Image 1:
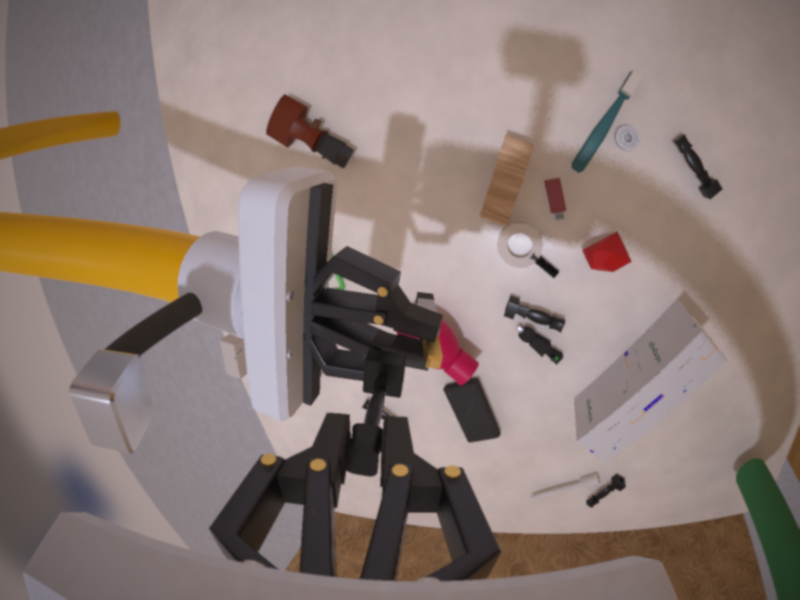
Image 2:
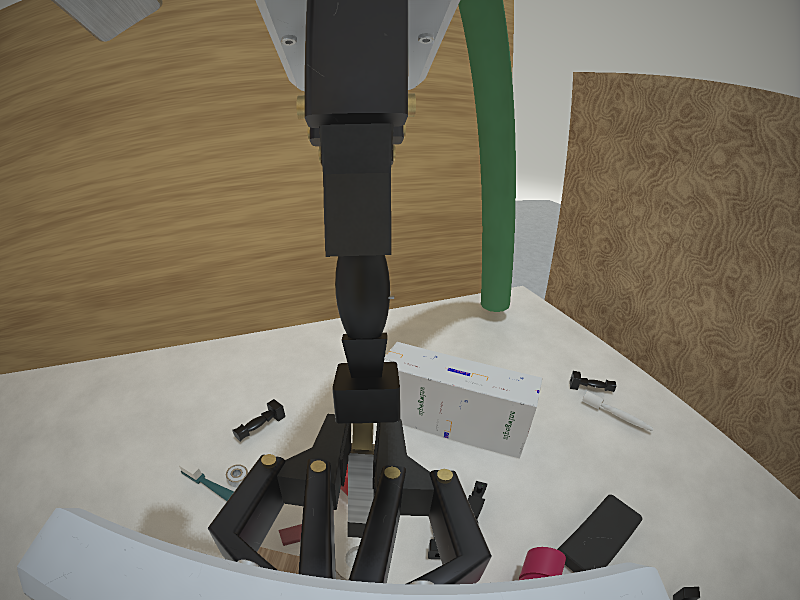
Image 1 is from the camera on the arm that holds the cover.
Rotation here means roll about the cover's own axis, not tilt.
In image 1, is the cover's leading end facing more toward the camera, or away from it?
away

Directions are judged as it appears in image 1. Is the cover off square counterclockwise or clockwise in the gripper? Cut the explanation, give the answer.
clockwise
